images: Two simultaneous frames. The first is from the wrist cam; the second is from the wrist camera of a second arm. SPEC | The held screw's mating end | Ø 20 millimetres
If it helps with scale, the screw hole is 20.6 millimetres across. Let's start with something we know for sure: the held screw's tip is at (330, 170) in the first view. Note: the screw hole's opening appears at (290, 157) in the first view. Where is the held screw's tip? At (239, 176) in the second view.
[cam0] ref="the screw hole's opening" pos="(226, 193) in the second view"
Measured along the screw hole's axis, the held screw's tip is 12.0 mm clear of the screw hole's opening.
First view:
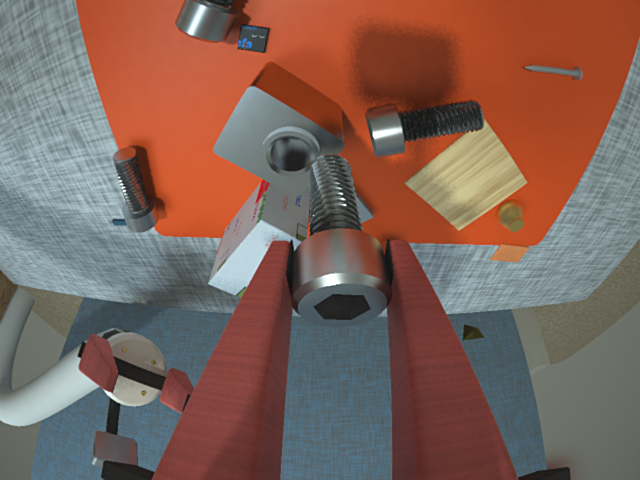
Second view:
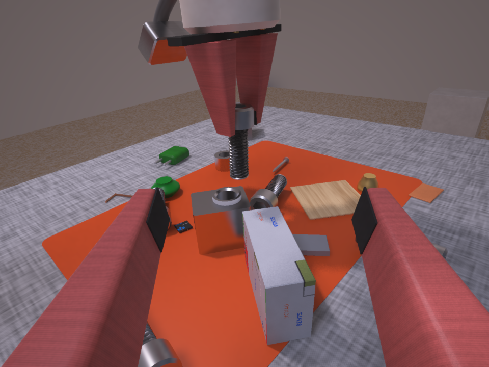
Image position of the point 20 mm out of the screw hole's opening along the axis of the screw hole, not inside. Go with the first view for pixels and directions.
(285, 180)

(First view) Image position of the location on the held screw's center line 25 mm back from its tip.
(333, 206)

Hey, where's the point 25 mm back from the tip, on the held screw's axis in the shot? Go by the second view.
(238, 153)

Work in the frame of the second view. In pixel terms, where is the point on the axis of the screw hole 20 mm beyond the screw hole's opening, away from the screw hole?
(225, 176)

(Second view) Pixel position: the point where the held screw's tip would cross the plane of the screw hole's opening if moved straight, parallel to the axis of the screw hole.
(239, 186)

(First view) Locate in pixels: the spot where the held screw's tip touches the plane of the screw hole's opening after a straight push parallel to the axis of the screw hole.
(329, 157)

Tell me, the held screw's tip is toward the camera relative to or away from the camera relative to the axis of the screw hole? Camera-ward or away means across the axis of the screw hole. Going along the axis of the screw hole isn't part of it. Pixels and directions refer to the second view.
away

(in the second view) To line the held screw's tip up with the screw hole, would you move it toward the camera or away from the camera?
toward

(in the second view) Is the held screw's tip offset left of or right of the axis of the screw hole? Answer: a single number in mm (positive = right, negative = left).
14

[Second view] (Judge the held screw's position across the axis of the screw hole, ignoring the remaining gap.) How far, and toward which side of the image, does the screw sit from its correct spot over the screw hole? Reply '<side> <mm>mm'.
right 14mm

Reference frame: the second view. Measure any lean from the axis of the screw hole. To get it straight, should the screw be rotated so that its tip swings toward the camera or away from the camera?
Away from the camera

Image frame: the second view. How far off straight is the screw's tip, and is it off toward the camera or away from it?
2°, toward the camera

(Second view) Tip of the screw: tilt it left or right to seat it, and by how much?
Right by 2°

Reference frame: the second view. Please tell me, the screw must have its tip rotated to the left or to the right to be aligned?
To the right.

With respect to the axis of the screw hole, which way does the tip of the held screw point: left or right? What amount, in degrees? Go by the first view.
3° left

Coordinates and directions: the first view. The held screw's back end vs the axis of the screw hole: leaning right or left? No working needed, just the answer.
right
